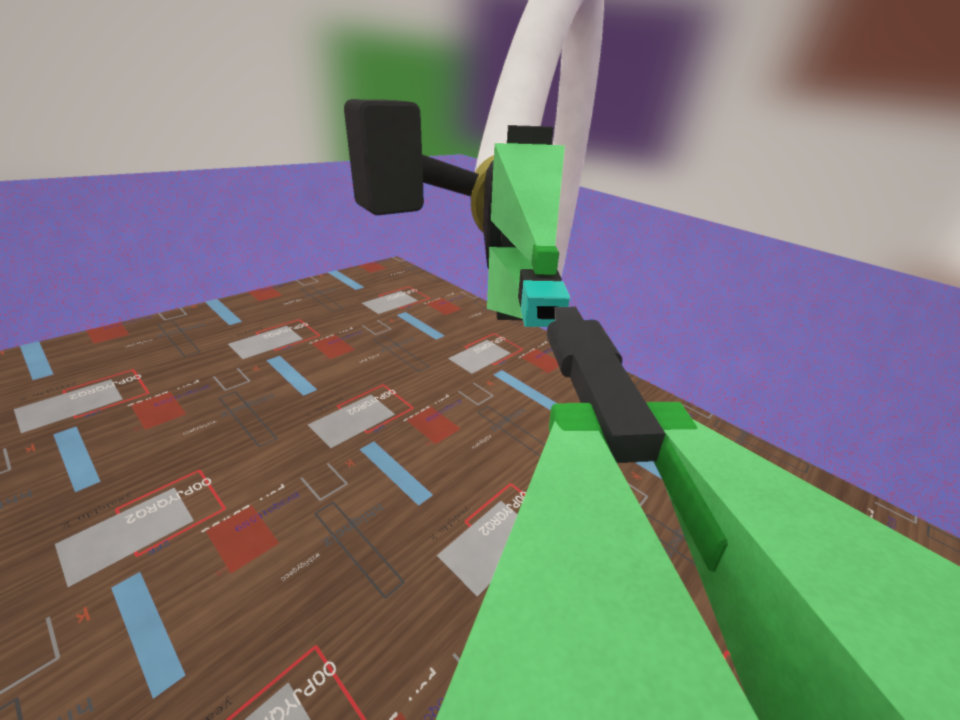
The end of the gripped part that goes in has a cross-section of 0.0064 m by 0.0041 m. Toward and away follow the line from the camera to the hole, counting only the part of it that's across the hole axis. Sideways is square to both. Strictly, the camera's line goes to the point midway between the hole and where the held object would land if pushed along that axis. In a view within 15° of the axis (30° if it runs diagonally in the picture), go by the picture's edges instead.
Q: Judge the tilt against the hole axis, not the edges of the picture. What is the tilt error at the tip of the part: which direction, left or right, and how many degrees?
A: Left, 3°
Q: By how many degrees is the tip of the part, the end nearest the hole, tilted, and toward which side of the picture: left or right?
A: 3° to the left
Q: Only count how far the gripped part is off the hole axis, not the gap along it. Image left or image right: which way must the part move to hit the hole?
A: Image left
